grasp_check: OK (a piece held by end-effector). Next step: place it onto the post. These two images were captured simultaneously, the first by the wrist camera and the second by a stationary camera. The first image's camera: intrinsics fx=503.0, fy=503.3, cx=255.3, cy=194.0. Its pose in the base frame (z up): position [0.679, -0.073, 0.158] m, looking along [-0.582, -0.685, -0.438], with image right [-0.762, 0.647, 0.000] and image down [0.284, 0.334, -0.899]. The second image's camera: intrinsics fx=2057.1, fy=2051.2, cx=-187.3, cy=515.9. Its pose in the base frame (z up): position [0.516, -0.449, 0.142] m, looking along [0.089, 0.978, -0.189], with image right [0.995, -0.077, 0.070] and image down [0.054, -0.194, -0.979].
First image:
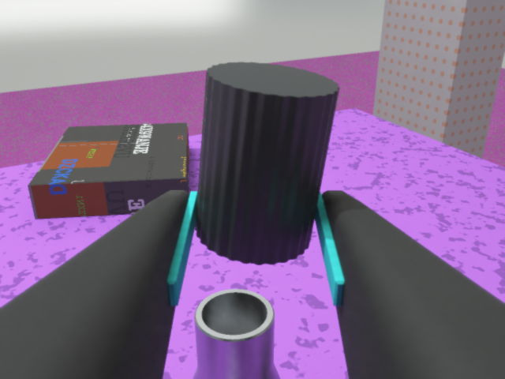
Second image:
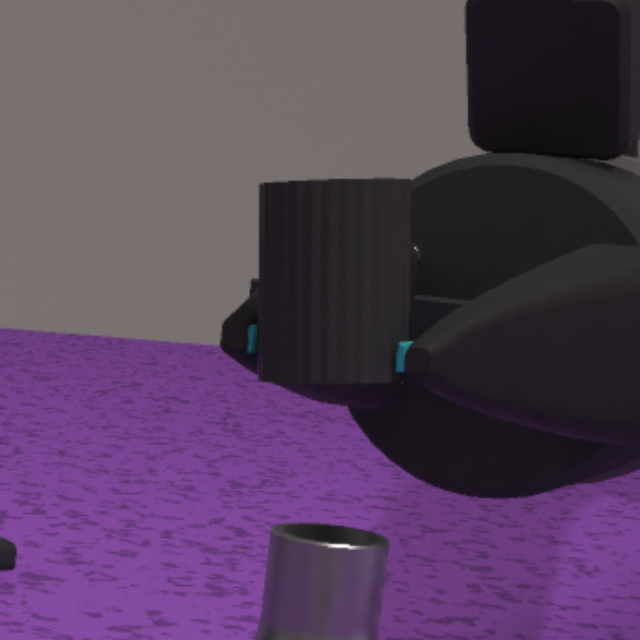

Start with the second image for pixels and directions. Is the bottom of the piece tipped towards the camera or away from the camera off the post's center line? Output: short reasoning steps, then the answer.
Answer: If it were straight, the piece would be seen about 84° from end-on
It's seen about 87° from end-on
Its back end leans 87 - 84 = 3° away from the camera, so its bottom points towards the camera
=> towards
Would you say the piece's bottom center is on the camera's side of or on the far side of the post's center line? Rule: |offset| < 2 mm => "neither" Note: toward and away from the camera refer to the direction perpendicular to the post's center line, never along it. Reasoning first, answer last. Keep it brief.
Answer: The second image: bottom at x=332, y=379, post at x=330, y=533
The first image: bottom at x=253, y=232, post at x=234, y=312
Let g be the gap along the axis, d the offset away from the second image's camera, and s the offset to the right in the second image
s ≈ -2.4 mm
In the second image it looks 23.9 mm out along the axis: 0.98 g + 0.17 d = 23.9
In the first image it looks 15.2 mm out along the axis: 0.78 g - 0.6 d - 0.19 s = 15.2
Solving: g = 23.4 mm, d = 5.8 mm
=> far side
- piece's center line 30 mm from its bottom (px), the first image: x=272, y=80
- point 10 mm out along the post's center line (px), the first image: x=233, y=275
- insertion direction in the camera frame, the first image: [0.00, 0.90, 0.44]
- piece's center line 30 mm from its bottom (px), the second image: x=334, y=184
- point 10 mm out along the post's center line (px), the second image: x=337, y=470
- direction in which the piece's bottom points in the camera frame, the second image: [0.02, 0.99, 0.12]
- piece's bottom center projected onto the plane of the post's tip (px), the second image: x=315, y=526
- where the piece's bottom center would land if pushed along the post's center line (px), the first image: x=253, y=325
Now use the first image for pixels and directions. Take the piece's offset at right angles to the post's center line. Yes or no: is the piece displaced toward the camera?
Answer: Yes
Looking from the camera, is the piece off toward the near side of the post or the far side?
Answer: Near side
